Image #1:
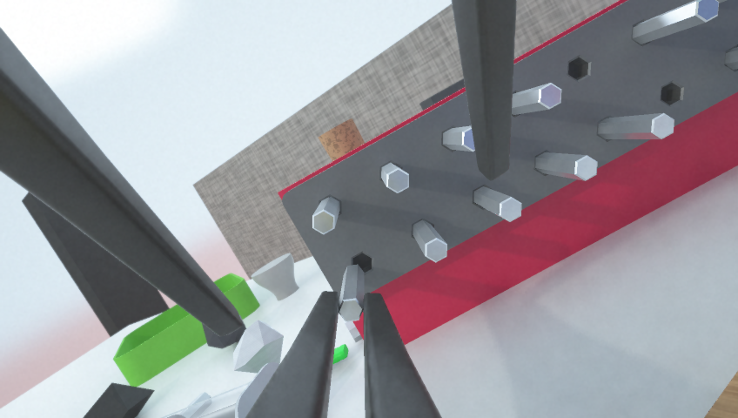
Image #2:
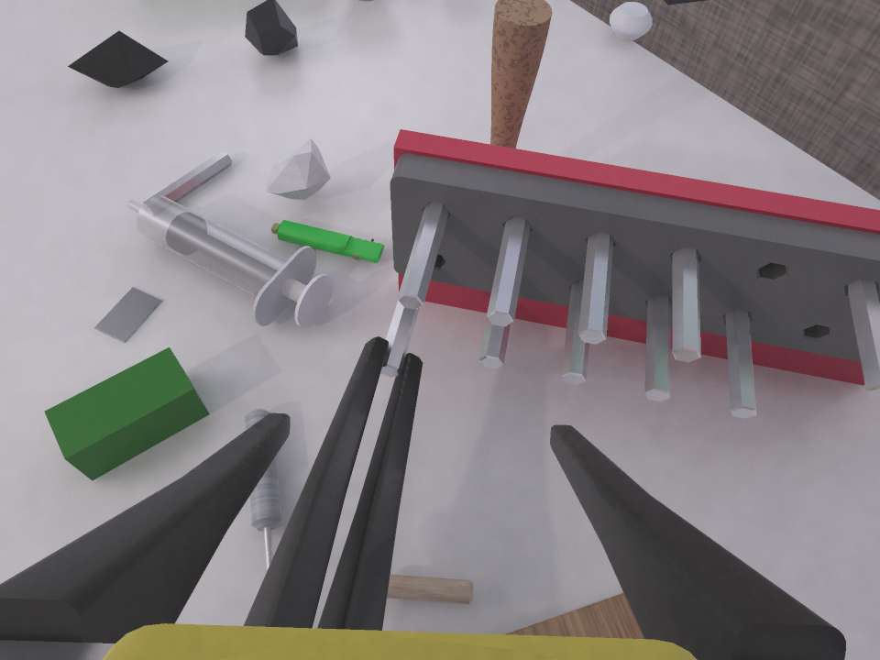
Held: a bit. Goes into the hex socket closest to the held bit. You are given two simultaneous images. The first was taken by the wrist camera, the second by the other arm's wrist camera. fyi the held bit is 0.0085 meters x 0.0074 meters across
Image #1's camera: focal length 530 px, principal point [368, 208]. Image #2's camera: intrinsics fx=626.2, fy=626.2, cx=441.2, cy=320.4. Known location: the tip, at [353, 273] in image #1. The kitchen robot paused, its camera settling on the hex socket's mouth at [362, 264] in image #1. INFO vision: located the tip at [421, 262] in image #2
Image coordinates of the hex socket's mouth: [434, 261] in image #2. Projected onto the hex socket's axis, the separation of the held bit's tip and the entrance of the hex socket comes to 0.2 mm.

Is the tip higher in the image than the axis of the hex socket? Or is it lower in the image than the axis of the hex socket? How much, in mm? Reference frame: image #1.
3.9 mm lower
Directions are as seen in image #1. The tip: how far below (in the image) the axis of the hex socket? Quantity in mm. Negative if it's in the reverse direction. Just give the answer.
3.9
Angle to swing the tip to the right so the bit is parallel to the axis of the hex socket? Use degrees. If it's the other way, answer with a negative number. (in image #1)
-1
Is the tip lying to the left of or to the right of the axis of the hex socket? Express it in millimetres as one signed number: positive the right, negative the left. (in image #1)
-3.5
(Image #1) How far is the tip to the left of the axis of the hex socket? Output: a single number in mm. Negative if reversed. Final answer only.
3.5
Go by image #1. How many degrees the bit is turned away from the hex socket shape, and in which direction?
22° clockwise
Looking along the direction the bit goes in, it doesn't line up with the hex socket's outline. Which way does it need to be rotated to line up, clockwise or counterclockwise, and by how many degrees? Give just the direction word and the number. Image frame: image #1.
counterclockwise 22
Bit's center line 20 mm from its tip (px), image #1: [352, 286]
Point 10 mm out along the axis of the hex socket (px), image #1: [362, 269]
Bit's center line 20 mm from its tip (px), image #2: [409, 304]
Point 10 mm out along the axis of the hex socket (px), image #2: [428, 282]
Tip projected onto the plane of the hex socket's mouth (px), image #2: [421, 262]
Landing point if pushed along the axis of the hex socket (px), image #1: [353, 273]
